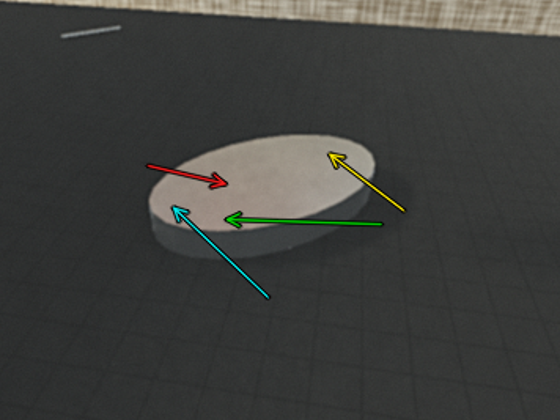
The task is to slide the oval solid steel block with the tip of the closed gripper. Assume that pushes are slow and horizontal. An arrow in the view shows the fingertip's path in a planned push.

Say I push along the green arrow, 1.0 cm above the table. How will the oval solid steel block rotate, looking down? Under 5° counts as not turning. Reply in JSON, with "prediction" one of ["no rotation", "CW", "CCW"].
{"prediction": "CW"}
